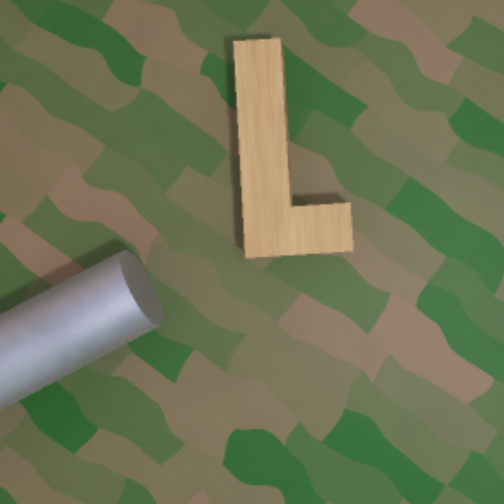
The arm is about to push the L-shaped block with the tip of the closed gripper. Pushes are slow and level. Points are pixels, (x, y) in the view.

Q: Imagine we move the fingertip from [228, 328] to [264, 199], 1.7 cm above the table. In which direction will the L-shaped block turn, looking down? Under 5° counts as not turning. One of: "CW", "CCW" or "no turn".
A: no turn
